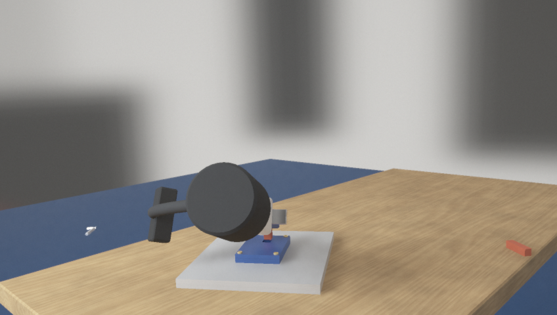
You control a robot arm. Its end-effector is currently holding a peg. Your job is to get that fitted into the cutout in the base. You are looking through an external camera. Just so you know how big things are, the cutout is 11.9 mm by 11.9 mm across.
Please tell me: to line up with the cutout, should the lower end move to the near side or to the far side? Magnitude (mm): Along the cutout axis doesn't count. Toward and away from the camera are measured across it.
Hard to tell from this view: somewhere between 8.0 mm to the near side and 11.0 mm to the far side. I'd look again from closer, or from another side.
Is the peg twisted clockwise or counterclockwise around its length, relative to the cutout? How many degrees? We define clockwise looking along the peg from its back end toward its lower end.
Unclear from this view: somewhere between 7 degrees clockwise and 57 degrees counterclockwise. A closer look or another angle would help.
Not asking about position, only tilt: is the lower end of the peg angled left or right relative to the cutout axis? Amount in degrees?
Unclear from this view: somewhere between 5 degrees left and 29 degrees right. I'd look again from closer, or from another side.
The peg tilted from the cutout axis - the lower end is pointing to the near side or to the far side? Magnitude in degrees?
Hard to tell from this view: probably between 11 degrees to the near side and 23 degrees to the far side. I'd look again from closer, or from another side.
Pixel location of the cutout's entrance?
(266, 240)
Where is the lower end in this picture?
(268, 238)
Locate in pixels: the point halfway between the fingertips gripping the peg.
(268, 226)
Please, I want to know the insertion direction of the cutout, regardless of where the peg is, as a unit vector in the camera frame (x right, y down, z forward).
[0.04, 0.99, 0.15]
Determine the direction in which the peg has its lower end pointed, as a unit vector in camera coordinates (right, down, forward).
[0.04, 0.99, 0.13]
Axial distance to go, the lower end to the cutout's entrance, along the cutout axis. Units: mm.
2.4 mm
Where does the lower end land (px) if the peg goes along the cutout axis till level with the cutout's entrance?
(268, 240)
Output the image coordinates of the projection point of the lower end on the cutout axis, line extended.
(266, 239)
